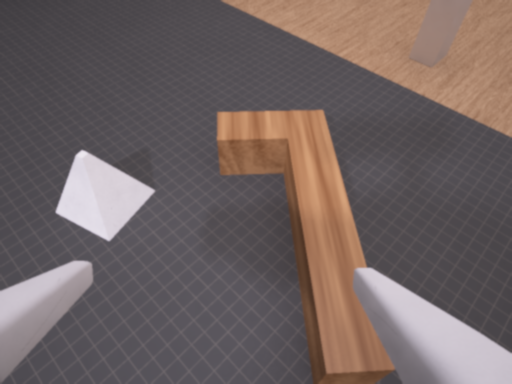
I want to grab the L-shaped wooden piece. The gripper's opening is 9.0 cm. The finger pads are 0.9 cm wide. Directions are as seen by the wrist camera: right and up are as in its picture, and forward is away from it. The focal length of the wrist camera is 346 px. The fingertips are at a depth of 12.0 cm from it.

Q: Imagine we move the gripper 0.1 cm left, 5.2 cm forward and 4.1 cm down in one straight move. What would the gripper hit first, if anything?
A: The L-shaped wooden piece

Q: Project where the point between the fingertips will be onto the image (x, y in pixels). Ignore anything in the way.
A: [230, 333]

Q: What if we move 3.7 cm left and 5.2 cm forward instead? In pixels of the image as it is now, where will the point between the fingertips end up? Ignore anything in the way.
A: [158, 250]

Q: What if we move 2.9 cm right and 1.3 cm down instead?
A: [308, 314]

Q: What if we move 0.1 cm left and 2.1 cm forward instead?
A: [225, 262]

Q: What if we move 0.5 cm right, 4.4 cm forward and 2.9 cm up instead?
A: [243, 191]
